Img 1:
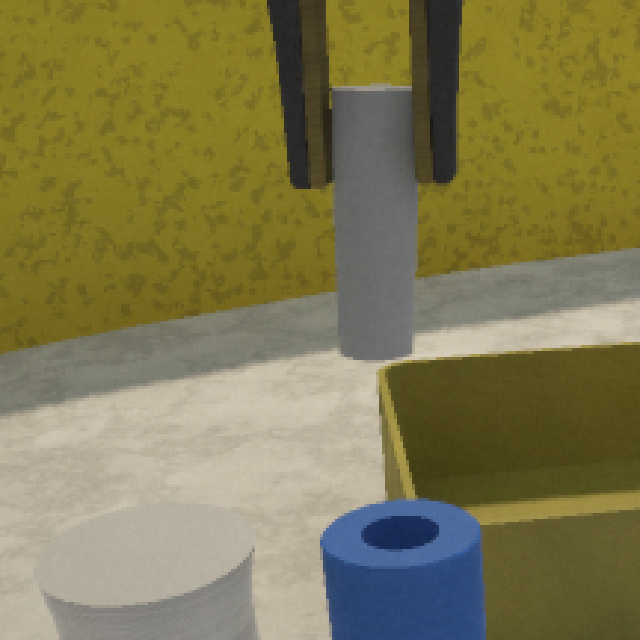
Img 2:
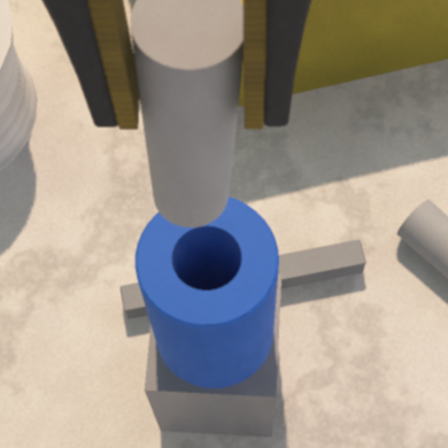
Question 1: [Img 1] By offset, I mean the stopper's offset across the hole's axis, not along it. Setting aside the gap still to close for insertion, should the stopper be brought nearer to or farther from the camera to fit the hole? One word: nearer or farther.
farther

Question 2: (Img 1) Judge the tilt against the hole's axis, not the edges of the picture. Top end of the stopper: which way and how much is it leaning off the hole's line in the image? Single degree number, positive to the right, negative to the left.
3°

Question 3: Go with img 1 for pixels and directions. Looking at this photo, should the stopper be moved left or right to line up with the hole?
It should be moved right.

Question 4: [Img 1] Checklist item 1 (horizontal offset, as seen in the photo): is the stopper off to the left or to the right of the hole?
Left

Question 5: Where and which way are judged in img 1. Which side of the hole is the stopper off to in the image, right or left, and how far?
Left, 2 mm
